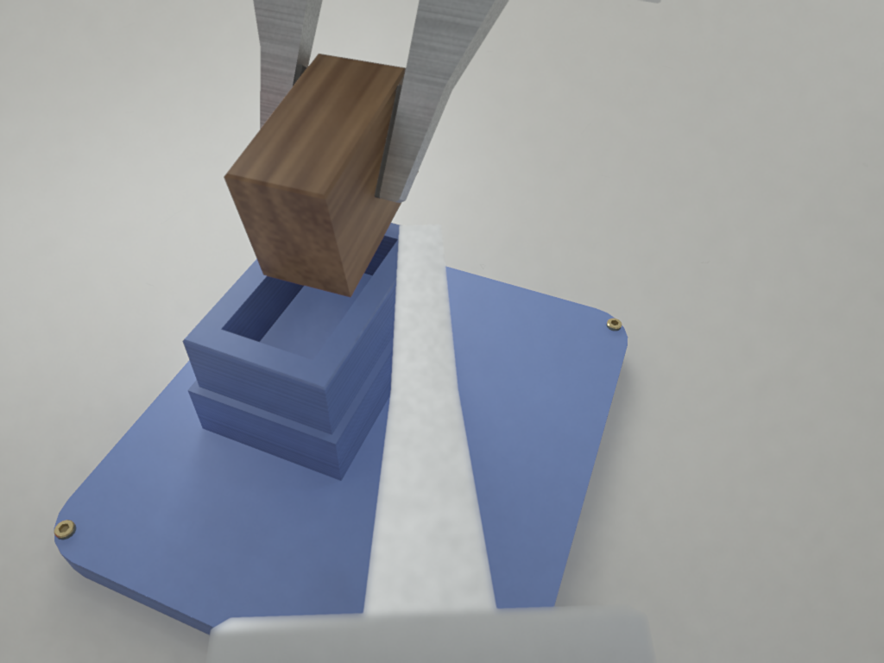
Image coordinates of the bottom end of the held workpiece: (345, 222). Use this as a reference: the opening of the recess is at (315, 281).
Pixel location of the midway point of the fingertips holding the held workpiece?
(331, 186)

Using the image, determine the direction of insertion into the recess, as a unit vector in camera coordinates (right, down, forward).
[-0.02, 0.69, 0.72]

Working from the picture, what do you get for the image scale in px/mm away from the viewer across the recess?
2.7

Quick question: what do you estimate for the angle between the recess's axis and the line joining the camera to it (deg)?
48°

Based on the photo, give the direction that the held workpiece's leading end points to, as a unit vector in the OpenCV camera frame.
[0.05, 0.58, 0.81]

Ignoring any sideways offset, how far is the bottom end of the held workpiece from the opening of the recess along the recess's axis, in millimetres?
6.0 mm

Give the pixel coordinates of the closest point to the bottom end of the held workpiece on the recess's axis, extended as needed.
(313, 262)

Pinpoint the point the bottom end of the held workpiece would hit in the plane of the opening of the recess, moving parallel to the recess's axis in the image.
(347, 240)

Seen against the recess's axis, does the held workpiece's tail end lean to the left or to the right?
Left

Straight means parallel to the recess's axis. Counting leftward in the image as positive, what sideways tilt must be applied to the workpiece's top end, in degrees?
-6°

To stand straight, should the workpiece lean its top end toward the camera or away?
away

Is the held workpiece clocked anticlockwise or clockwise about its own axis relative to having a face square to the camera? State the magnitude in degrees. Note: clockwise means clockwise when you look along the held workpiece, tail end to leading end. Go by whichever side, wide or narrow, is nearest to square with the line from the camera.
Clockwise, 34°

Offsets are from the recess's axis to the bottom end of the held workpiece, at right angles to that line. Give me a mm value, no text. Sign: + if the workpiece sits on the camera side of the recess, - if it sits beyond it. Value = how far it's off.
-14.7

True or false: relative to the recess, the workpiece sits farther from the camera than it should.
True

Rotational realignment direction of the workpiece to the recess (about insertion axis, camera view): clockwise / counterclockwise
clockwise

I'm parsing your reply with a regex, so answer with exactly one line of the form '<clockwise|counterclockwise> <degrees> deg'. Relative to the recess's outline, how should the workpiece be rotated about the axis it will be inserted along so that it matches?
clockwise 2 deg
